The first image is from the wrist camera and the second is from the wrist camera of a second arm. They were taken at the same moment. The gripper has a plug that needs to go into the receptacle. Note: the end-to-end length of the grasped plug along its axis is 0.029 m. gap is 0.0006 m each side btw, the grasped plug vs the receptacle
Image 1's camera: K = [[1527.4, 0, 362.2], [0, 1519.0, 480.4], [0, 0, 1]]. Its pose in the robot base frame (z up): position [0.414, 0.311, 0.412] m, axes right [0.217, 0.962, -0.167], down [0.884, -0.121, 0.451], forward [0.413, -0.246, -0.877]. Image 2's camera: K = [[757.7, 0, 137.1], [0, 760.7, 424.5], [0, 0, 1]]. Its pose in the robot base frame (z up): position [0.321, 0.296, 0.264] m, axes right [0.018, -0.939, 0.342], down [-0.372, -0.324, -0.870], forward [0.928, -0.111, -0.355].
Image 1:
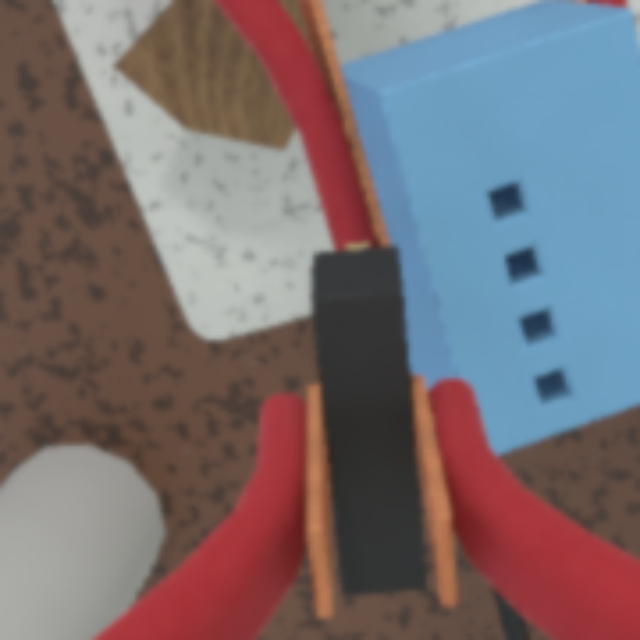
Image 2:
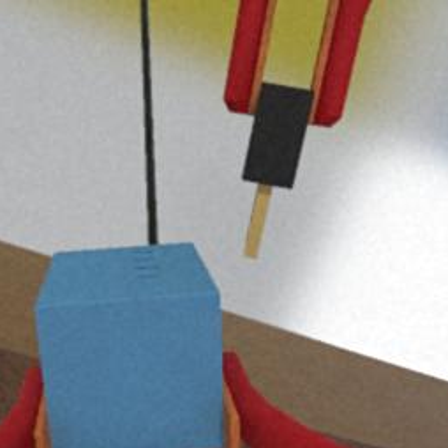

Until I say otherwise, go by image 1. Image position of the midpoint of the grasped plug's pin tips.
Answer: (367,352)
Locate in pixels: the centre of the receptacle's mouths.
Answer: (531,297)
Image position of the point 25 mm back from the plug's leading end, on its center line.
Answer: (370,436)
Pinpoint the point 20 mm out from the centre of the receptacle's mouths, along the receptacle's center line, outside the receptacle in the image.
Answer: (592,339)
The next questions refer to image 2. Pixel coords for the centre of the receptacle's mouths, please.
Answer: (145,261)
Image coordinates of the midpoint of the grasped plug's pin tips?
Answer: (250,248)
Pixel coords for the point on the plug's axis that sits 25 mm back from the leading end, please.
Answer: (280,114)
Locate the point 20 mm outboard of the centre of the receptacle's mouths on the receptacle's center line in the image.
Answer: (138,156)
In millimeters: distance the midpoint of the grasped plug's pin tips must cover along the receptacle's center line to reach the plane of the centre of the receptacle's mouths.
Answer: 1.2 mm
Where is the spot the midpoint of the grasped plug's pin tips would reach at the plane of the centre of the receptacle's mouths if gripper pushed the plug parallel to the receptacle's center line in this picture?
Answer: (250,254)
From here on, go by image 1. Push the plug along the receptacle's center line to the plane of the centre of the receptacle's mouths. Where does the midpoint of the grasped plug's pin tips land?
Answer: (364,349)
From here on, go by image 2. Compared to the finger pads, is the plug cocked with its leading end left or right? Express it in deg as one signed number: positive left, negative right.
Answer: 1
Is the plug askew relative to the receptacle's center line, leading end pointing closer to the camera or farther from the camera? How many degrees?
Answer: Closer, 2°
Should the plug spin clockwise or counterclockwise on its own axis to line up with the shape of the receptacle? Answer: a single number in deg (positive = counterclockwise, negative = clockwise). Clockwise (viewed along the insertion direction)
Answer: 10
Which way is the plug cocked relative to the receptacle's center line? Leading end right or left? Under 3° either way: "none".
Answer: Left
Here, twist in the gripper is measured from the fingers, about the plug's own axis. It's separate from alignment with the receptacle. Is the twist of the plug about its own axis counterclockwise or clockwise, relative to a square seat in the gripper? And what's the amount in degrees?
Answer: 0°
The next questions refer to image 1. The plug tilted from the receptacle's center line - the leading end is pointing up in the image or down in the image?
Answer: Up
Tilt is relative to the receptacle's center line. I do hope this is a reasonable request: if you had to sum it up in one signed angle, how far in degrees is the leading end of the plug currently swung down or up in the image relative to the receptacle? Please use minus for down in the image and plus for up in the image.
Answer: +5°
